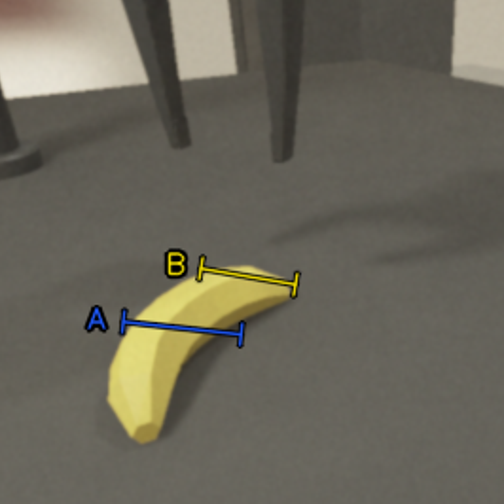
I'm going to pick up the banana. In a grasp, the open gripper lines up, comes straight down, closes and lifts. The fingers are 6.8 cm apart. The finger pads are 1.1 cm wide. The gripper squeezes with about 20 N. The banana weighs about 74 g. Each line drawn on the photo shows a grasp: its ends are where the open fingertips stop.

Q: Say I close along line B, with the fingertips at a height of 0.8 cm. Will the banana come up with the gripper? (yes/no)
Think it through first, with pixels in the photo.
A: Open fingertips: (200, 268) and (295, 284)
Way in: clear.
The fingers overlap it by 0.7 cm from their tips.
They meet a corner or a slope.
That's too steep for friction to hold.
Answer: no
